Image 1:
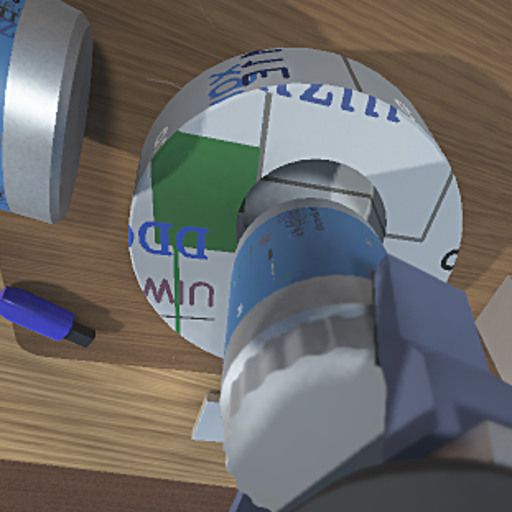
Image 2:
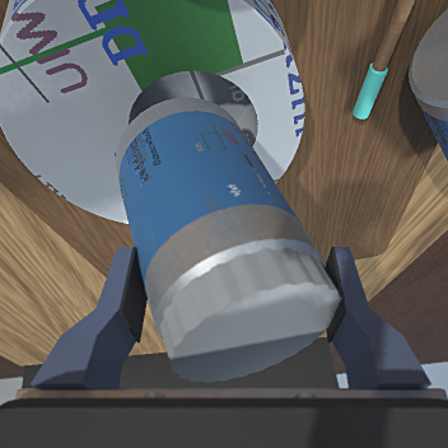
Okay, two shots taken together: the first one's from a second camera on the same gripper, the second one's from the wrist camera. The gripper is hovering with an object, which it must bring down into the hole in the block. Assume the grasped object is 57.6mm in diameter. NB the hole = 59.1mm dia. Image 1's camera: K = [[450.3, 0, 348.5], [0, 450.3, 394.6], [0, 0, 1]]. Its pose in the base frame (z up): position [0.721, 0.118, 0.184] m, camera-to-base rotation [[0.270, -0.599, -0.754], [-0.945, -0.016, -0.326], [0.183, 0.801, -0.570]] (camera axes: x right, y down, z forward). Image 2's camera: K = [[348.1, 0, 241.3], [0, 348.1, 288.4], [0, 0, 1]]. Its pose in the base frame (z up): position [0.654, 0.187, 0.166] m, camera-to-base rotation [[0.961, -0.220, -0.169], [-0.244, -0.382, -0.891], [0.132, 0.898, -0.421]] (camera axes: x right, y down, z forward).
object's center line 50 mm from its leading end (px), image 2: [217, 242]
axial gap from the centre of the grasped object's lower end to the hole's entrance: 17.0 mm
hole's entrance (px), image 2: [195, 134]
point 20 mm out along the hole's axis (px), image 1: [320, 267]
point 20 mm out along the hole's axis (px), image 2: [198, 166]
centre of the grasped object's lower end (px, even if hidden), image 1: [310, 275]
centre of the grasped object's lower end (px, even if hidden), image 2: [182, 162]
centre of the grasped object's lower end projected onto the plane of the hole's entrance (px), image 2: [180, 134]
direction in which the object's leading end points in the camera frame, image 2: [-0.34, -0.78, 0.53]
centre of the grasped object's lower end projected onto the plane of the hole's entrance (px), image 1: [305, 248]
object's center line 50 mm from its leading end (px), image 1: [326, 347]

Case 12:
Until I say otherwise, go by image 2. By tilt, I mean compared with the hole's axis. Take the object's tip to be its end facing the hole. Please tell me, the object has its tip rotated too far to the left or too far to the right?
Too far to the left.

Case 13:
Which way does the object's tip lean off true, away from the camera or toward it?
Away

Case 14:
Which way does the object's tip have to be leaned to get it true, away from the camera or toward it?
Toward
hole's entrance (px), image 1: [313, 235]
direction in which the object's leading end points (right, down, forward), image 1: [-0.16, -0.62, 0.76]

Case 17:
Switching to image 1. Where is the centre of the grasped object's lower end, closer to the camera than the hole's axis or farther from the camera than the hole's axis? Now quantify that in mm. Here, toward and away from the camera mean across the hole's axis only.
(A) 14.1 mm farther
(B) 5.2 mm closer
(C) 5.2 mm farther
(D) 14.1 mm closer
C
